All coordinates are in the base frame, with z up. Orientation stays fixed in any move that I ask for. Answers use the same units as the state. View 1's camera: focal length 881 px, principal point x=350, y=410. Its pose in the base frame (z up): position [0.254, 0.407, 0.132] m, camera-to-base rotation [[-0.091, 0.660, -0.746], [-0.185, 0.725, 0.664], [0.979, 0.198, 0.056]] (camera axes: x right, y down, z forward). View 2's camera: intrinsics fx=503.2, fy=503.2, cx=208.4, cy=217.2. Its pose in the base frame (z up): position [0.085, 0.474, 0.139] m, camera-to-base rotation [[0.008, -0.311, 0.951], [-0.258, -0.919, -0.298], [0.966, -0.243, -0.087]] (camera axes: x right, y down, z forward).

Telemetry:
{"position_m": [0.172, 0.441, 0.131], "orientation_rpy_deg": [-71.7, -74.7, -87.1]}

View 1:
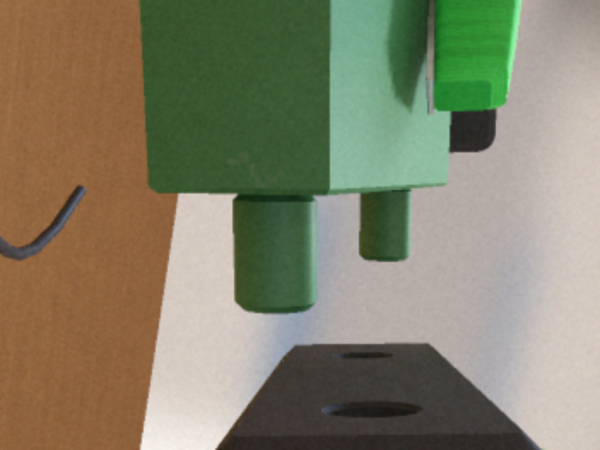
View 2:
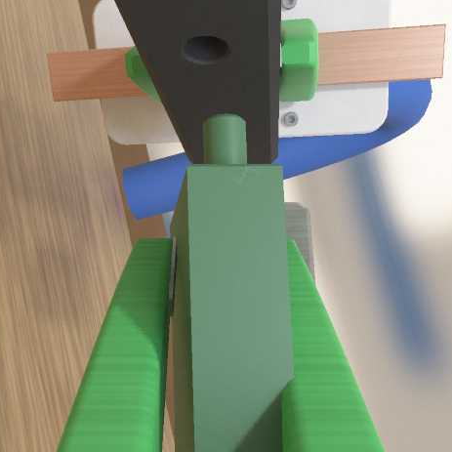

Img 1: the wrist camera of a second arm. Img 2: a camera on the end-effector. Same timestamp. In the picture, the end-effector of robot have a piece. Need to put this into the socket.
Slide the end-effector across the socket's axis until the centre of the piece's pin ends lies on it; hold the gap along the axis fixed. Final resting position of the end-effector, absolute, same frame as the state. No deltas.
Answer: [0.172, 0.440, 0.133]
